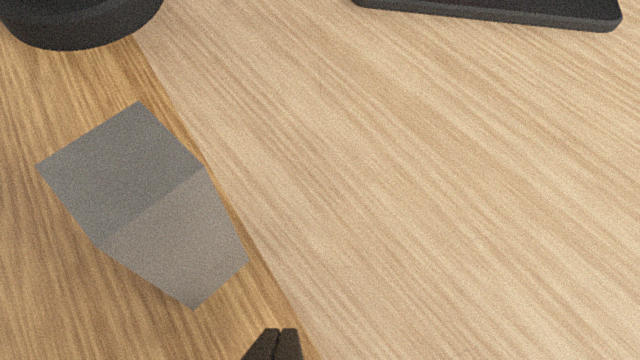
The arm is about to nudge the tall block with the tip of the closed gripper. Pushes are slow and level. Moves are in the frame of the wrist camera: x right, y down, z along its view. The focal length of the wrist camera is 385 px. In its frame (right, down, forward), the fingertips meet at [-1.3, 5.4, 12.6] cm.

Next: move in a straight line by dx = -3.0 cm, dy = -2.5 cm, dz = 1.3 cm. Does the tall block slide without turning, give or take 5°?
Yes.

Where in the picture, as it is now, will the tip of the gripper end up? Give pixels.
[201, 260]

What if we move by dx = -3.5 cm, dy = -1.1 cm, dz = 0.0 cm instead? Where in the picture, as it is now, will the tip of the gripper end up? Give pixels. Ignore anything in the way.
[174, 311]
